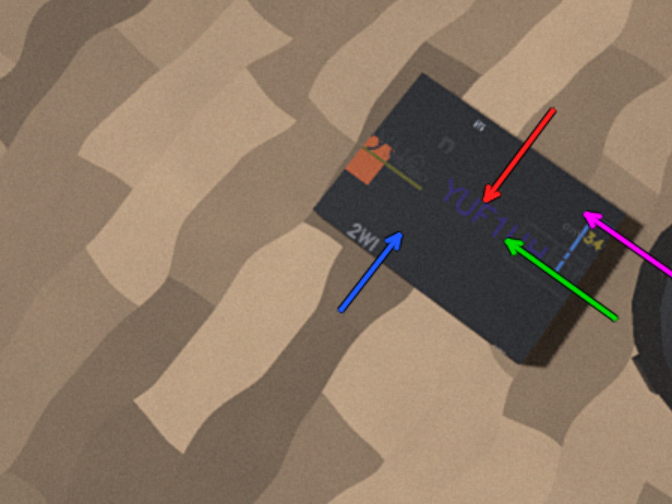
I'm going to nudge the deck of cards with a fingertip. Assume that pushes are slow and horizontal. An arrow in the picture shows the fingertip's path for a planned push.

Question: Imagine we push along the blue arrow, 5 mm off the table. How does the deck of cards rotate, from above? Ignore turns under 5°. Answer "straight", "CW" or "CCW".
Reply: CW
